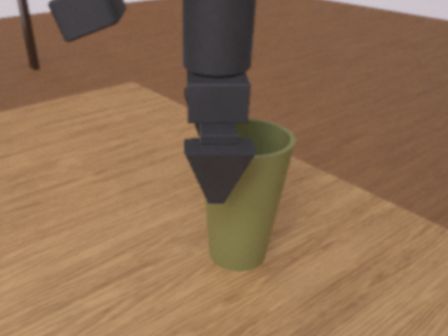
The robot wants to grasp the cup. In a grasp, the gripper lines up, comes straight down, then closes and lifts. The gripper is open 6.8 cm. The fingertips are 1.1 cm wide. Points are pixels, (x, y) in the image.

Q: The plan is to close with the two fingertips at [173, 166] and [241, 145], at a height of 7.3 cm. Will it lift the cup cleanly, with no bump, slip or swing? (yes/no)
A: no
